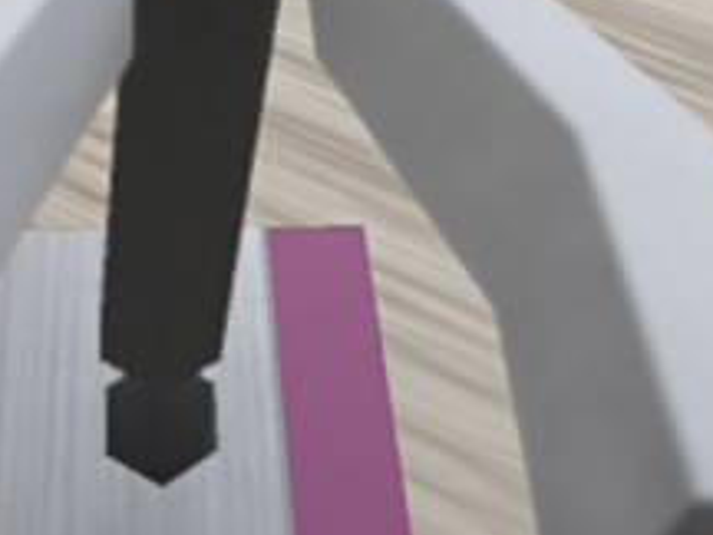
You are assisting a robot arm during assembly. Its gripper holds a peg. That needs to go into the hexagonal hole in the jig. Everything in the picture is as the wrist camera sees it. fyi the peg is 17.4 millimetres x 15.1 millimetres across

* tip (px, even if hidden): x=159, y=334
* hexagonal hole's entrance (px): x=160, y=417
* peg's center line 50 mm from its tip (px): x=194, y=34
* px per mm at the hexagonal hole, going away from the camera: 7.5
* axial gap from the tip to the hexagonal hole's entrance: 25.5 mm
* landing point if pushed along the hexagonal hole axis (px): x=155, y=416
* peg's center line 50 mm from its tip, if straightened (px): x=170, y=104
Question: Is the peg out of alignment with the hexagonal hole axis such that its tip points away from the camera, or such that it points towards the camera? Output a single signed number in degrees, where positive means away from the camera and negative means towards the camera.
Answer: -11
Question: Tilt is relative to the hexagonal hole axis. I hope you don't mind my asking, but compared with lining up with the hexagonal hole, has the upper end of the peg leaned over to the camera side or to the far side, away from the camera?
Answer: Far side
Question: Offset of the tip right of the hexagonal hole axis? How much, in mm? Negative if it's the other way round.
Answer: -0.8
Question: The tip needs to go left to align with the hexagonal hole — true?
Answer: no
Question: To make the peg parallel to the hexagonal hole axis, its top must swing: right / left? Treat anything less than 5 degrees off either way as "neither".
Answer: neither
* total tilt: 11 degrees
